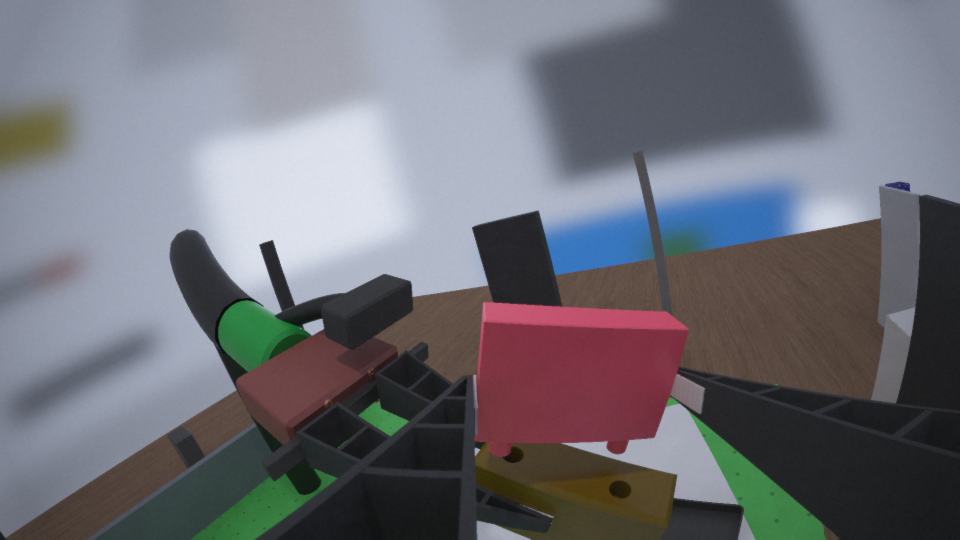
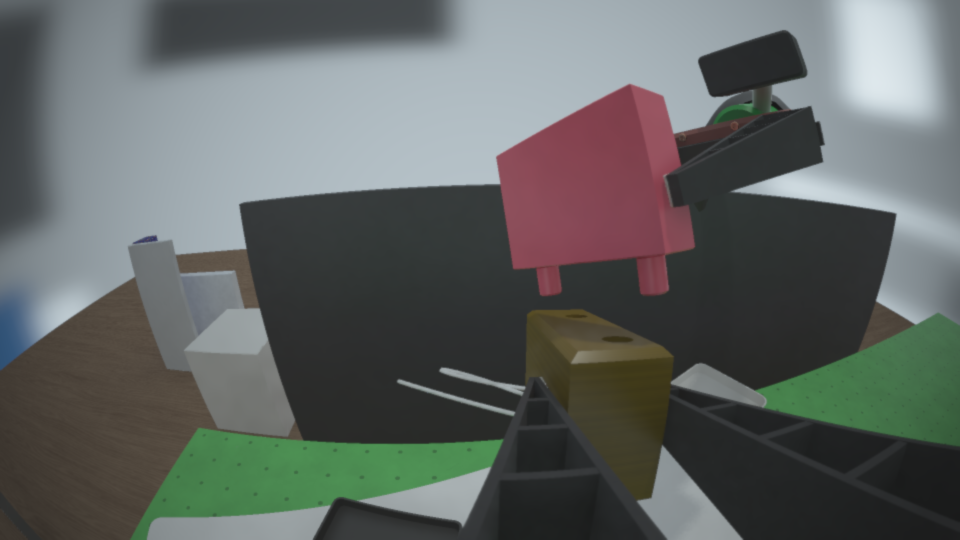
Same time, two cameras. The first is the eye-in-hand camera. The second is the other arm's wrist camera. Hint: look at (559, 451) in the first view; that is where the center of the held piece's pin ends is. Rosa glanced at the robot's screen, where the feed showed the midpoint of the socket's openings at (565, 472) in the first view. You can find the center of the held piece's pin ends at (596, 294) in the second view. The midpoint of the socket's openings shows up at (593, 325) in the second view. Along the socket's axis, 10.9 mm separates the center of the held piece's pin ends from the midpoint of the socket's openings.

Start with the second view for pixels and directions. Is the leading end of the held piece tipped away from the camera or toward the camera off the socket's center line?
Away
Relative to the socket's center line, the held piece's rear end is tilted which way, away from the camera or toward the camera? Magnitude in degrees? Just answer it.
Toward, 3°
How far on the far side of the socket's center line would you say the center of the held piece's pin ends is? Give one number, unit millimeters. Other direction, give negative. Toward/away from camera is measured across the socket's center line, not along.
-4.2
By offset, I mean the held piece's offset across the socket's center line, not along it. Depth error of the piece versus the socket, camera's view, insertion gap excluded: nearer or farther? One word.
nearer
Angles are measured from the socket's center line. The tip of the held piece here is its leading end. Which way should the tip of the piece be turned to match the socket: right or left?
Left
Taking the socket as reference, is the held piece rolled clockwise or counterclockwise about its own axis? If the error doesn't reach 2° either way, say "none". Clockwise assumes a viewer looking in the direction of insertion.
Counterclockwise
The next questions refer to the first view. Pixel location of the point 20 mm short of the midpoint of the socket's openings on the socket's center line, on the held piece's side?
(573, 439)
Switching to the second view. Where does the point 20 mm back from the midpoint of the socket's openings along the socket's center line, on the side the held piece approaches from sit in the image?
(594, 265)
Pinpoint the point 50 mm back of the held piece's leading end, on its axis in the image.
(571, 141)
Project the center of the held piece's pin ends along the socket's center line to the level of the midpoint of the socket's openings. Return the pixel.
(595, 328)
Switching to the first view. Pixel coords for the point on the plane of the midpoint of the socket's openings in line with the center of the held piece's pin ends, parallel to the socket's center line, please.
(556, 468)
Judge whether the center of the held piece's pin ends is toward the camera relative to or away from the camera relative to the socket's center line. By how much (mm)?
Away, 1.3 mm
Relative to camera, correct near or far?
Near
